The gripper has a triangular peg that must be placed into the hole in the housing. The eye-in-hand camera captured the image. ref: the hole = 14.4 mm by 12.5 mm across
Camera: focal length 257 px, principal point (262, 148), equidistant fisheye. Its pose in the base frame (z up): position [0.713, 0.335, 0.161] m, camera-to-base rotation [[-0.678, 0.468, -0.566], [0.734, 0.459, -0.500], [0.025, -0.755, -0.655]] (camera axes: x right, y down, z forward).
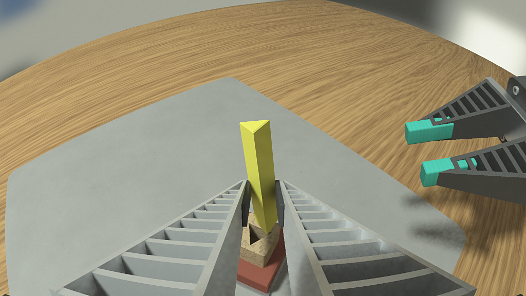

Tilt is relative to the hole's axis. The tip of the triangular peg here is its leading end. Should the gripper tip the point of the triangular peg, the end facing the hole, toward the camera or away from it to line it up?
Away from it
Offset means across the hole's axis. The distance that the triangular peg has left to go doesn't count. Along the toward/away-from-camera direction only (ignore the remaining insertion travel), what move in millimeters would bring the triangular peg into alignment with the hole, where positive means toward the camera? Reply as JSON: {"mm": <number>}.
{"mm": 2}
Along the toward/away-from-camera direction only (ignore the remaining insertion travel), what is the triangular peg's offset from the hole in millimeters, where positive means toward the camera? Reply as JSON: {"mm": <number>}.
{"mm": -2}
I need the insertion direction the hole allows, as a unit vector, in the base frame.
[0.00, 0.00, -1.00]
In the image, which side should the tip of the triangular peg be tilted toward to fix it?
Left
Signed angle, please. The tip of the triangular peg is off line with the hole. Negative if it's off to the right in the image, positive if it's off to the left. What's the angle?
-7°
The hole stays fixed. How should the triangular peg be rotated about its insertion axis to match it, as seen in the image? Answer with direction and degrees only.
clockwise 25 degrees
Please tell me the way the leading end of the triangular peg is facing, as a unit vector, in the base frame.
[0.06, 0.22, -0.97]
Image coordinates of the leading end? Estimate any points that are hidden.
(267, 225)
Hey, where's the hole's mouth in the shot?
(257, 233)
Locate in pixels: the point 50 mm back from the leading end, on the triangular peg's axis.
(256, 144)
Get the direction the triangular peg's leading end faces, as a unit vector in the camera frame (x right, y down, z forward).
[0.10, 0.86, 0.49]
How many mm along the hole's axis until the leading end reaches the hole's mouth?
7 mm
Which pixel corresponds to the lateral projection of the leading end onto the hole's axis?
(257, 227)
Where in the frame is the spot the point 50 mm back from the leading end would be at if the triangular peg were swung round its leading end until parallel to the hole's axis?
(271, 157)
